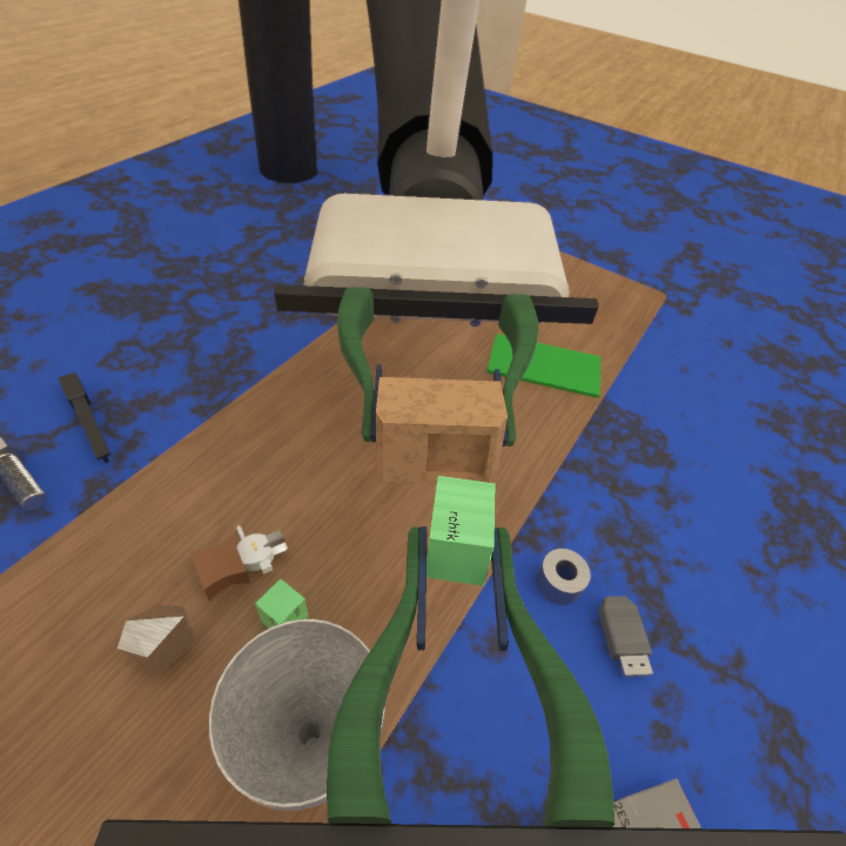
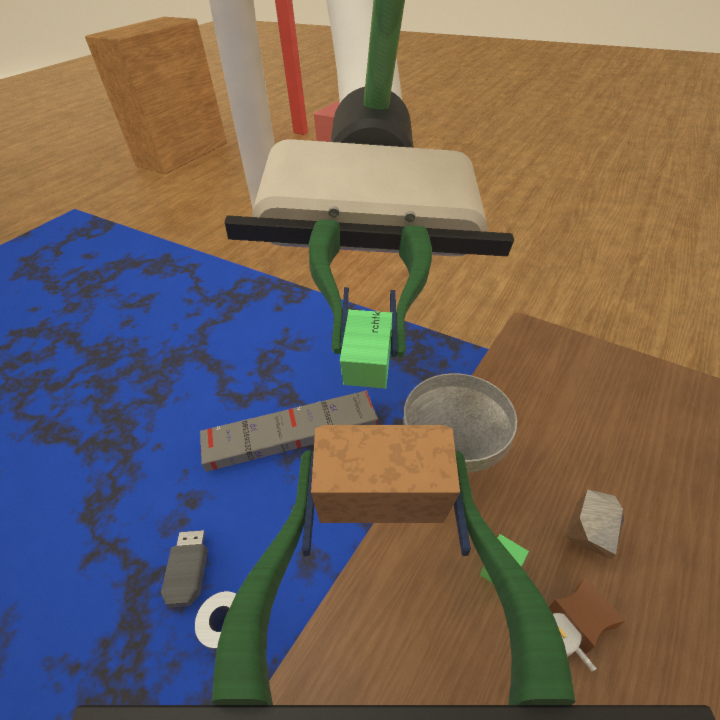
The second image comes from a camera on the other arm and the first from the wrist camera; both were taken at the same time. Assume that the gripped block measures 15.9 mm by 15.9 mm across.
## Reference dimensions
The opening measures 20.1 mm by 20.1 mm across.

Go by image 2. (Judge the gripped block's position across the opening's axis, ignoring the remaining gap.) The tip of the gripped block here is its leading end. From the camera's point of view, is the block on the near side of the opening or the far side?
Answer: The near side.
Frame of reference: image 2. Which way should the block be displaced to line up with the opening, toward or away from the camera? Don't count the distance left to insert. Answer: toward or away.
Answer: away
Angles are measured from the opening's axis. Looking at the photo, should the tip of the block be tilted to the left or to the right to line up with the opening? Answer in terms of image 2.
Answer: To the right.
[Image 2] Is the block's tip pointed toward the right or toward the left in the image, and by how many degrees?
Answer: Toward the left, 6.9°
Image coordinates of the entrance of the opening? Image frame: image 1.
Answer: (457, 458)
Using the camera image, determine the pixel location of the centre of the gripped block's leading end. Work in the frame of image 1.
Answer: (463, 499)
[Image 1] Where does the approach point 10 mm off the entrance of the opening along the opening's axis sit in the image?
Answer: (459, 479)
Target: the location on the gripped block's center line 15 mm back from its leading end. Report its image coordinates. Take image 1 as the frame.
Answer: (459, 539)
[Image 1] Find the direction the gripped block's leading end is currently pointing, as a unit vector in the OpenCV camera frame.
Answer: [0.11, -0.61, 0.78]
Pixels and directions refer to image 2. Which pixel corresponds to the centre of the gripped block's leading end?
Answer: (363, 375)
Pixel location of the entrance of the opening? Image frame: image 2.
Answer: (363, 443)
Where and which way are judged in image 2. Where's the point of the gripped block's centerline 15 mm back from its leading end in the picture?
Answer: (368, 341)
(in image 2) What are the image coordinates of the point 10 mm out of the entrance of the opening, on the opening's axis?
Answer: (363, 416)
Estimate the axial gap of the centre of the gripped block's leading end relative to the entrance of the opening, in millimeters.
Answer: 23.6 mm
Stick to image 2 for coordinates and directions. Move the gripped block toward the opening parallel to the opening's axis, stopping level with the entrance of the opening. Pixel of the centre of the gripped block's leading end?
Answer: (363, 436)
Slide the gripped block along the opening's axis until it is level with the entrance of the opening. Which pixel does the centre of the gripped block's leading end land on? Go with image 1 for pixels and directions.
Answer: (458, 445)
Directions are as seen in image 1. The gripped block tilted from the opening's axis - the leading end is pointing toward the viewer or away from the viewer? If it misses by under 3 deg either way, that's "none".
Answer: none
